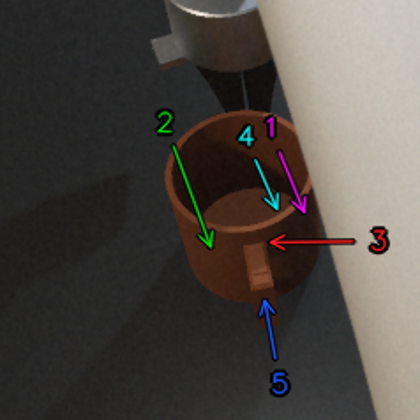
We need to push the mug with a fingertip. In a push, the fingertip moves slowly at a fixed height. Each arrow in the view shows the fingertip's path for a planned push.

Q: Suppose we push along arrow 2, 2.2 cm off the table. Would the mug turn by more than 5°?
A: Yes.
